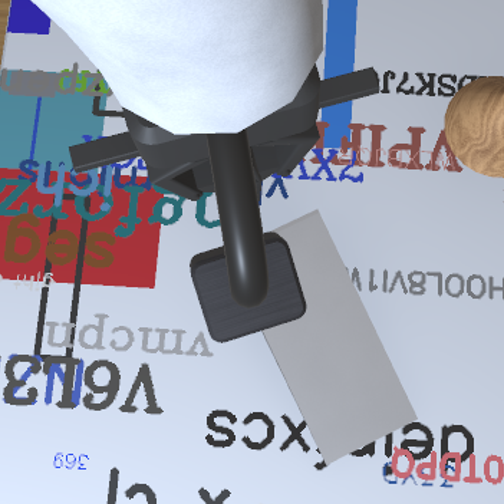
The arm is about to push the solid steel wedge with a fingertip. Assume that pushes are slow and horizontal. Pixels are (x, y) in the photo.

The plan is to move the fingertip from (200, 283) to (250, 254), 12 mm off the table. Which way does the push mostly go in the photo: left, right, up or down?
right

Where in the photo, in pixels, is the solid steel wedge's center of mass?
(308, 311)

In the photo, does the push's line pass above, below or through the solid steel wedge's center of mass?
Above it

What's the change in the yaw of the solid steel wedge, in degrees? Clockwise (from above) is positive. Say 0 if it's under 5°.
17
